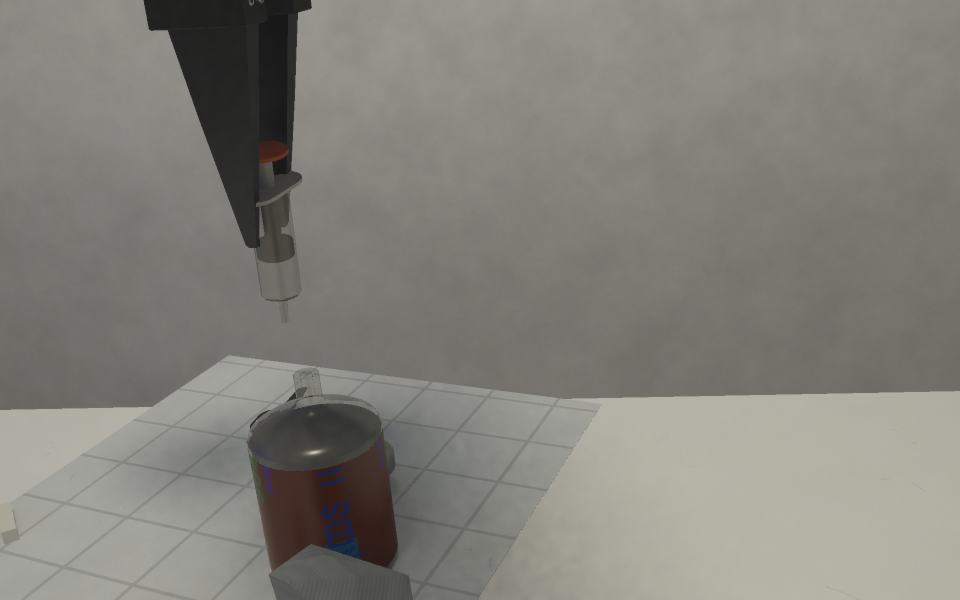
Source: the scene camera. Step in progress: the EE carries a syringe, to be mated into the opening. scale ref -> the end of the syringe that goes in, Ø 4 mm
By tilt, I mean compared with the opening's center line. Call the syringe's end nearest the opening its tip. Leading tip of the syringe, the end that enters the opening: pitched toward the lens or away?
Away

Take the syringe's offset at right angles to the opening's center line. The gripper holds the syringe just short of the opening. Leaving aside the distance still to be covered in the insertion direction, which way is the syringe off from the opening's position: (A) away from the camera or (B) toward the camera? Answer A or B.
A

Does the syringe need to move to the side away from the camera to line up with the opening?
No

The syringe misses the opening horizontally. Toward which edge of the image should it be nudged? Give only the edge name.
right

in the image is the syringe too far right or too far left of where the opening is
too far left
